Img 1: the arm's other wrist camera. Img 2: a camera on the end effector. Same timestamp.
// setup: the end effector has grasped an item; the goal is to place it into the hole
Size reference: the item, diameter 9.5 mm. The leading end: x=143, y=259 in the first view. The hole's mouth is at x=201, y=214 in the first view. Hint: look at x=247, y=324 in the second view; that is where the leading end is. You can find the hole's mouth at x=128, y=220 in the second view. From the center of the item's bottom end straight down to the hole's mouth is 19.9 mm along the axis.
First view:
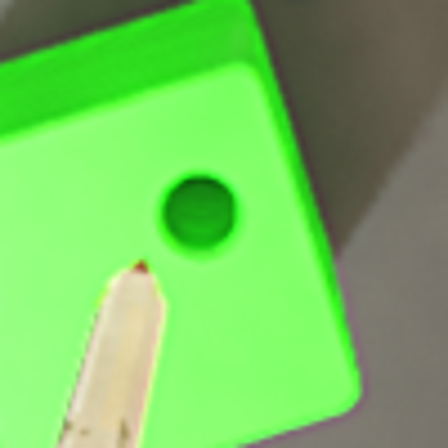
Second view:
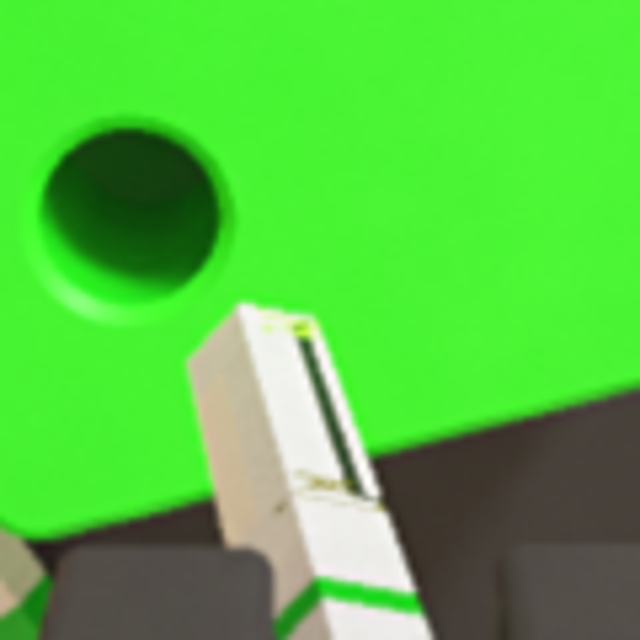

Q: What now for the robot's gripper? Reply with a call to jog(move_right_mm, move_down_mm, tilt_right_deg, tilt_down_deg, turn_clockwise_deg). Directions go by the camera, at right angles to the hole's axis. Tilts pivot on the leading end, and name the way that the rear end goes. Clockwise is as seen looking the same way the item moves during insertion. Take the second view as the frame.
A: jog(-8.4, -2.4, -5, -1, 0)
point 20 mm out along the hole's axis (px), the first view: x=202, y=273
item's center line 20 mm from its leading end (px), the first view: x=126, y=328
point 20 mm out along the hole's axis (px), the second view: x=115, y=288
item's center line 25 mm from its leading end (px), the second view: x=279, y=433
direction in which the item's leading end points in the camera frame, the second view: [-0.08, -0.22, 0.97]
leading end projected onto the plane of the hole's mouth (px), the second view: x=250, y=254
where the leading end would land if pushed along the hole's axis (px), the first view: x=147, y=202
